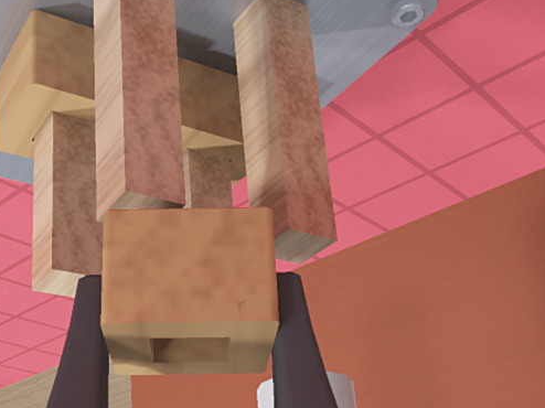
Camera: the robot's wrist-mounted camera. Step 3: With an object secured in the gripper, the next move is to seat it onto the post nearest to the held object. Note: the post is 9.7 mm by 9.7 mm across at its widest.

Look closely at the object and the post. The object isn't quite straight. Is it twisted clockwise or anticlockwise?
anticlockwise
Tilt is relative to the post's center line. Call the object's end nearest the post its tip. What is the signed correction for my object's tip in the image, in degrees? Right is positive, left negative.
-2°
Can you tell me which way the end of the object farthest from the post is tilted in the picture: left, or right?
Left
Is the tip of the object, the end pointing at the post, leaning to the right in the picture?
Yes
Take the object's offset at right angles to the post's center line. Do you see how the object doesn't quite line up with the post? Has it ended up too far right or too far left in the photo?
It's ended up too far right.
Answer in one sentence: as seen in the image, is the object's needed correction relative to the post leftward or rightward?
Its needed correction is leftward.
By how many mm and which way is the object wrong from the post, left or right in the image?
6.7 mm right
